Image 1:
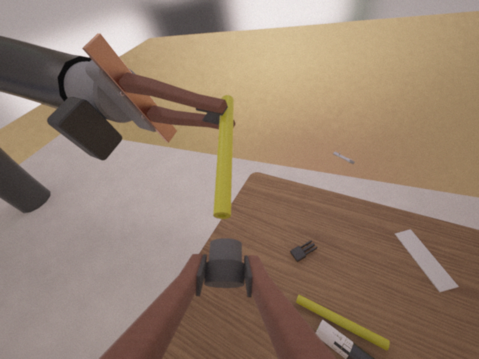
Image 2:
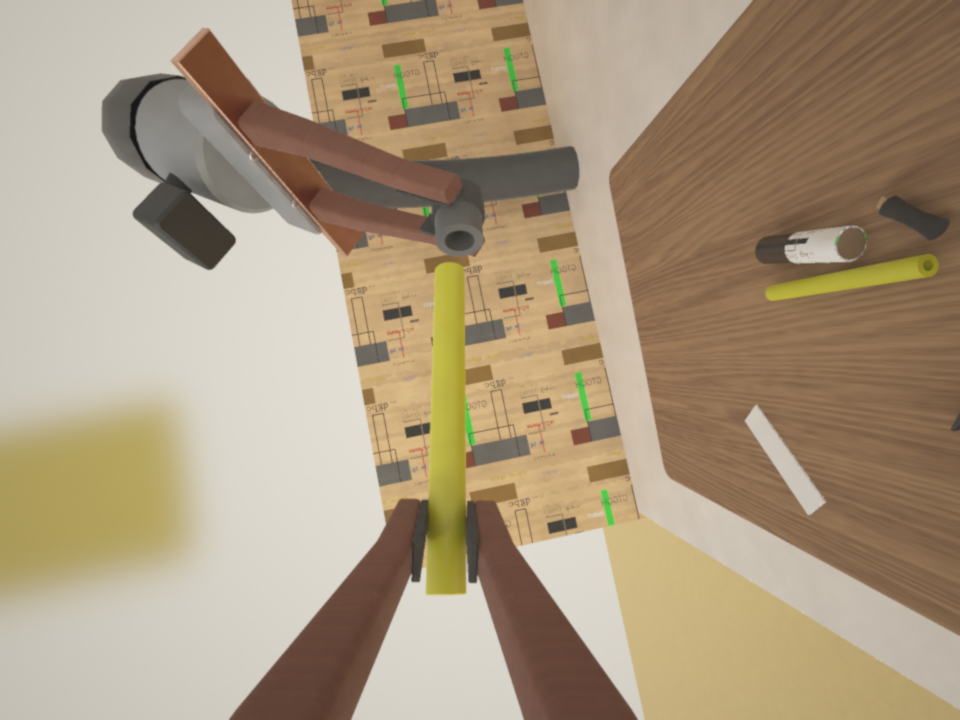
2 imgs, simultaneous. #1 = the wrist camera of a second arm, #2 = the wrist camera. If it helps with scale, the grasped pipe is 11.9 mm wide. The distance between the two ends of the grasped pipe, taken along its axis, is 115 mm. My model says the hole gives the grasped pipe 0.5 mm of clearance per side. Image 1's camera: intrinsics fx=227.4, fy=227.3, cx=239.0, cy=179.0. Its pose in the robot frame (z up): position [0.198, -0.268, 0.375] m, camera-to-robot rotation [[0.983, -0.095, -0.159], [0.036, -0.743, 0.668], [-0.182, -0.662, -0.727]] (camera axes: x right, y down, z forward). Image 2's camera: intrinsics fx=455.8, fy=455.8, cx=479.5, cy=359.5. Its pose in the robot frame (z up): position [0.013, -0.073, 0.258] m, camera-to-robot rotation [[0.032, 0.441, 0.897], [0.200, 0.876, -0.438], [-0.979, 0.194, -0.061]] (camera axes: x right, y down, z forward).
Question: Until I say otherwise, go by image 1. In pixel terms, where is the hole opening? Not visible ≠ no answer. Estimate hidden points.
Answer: (226, 243)
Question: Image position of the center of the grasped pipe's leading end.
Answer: (221, 215)
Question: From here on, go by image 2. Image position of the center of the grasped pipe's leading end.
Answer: (449, 271)
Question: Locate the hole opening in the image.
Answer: (459, 241)
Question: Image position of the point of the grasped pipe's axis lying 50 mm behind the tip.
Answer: (448, 387)
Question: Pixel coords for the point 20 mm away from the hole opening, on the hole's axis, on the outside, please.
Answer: (461, 280)
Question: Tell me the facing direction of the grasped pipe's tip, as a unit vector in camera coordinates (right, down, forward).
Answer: [-0.02, -0.90, 0.44]
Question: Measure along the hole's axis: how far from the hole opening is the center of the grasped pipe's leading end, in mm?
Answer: 17 mm
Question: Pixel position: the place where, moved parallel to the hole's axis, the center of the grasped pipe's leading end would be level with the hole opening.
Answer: (448, 237)
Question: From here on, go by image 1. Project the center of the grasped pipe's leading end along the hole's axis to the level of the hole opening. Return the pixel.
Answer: (220, 241)
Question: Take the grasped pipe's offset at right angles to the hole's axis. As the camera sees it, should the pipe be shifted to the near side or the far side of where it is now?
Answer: the far side
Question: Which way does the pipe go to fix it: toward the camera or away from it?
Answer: Away from the camera, 4 mm.
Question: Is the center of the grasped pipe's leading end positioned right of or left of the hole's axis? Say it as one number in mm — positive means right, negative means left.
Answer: -4
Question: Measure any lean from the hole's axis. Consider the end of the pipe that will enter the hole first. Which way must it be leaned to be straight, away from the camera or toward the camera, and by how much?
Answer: Toward the camera, 2°
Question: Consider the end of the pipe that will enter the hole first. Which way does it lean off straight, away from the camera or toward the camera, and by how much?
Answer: Away from the camera, 2°
